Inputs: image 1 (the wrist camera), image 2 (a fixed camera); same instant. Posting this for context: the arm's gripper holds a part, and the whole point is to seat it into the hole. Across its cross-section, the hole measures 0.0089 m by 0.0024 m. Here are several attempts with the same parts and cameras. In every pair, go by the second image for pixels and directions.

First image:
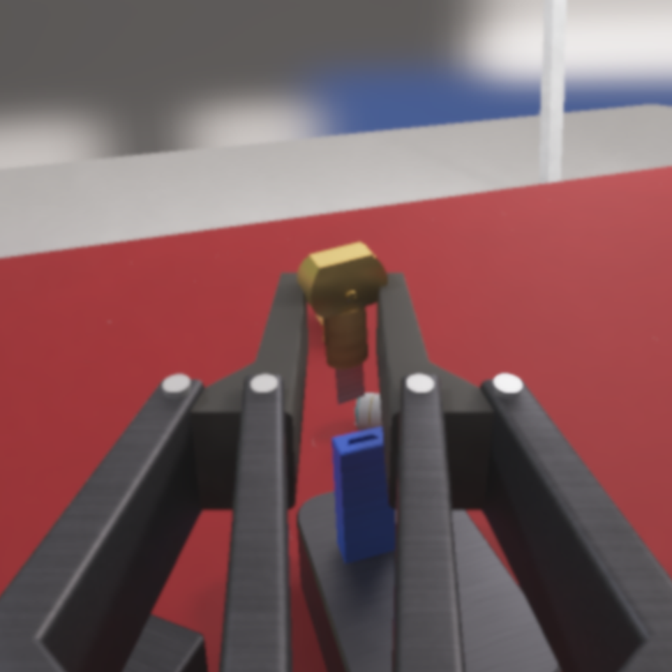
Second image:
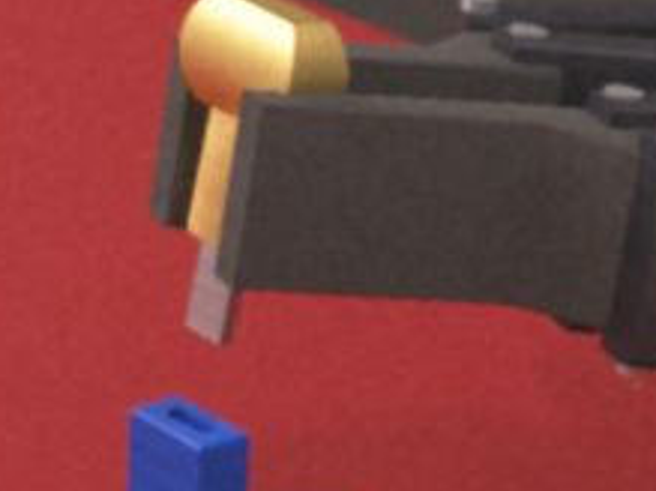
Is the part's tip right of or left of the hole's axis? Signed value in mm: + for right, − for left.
1.6

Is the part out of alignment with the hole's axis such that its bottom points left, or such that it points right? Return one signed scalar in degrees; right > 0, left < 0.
-9
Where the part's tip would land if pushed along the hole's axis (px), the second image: (203, 428)

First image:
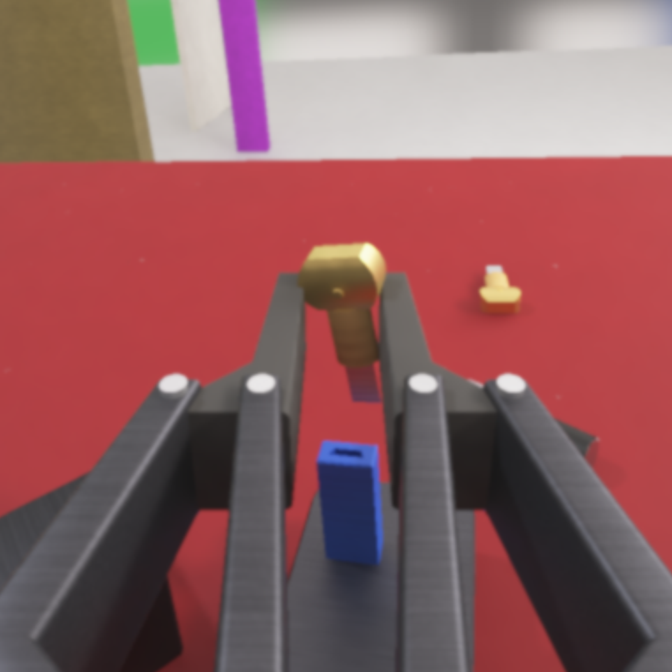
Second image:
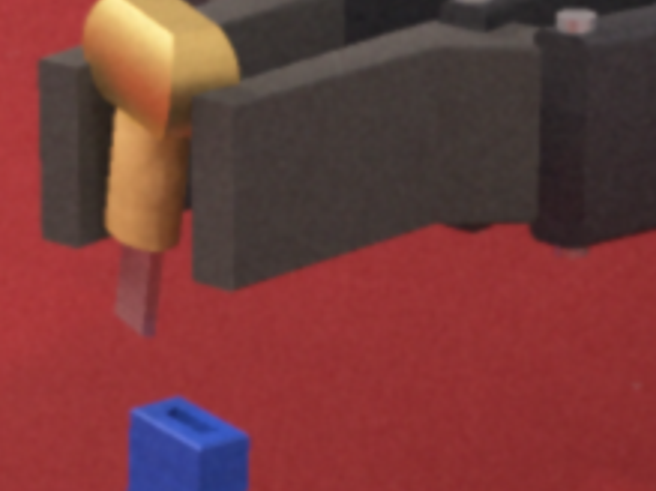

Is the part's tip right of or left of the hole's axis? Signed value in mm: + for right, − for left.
-7.0

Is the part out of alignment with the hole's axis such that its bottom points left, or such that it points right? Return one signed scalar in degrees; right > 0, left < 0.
-4
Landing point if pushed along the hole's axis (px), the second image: (130, 416)
